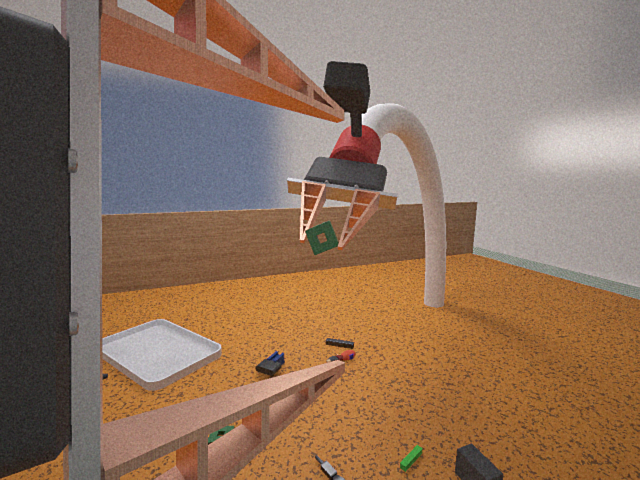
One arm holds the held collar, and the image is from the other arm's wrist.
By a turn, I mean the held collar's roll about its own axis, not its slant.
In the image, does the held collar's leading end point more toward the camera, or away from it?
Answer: toward
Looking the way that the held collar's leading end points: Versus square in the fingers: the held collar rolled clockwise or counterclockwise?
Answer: clockwise
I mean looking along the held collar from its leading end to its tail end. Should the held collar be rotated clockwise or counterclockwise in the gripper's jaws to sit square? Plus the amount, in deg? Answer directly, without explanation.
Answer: clockwise, 31.6 degrees
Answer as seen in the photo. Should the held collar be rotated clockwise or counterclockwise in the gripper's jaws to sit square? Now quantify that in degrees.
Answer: clockwise, 31.6 degrees
